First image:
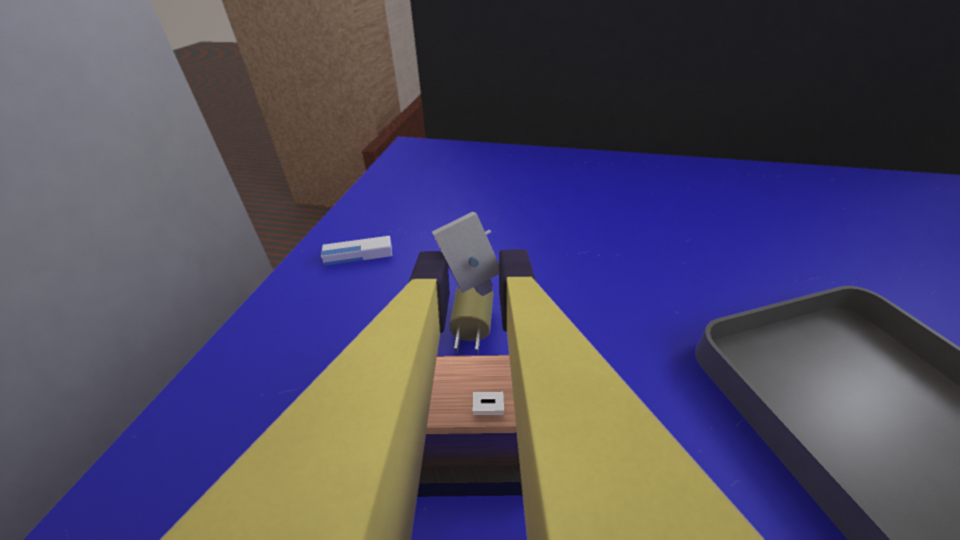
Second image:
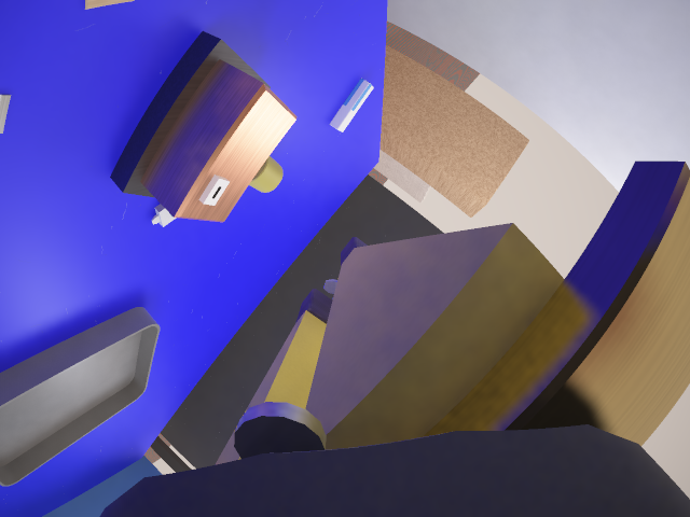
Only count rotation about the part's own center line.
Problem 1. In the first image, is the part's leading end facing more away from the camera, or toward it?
away
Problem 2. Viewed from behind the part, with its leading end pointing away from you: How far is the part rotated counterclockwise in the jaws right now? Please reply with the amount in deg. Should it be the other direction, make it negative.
15
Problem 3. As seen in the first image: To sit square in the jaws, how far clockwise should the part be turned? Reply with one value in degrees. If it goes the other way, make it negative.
15
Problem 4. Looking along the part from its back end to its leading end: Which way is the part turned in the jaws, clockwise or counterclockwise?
counterclockwise
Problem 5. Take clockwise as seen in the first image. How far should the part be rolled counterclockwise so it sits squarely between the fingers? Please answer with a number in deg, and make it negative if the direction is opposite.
-15
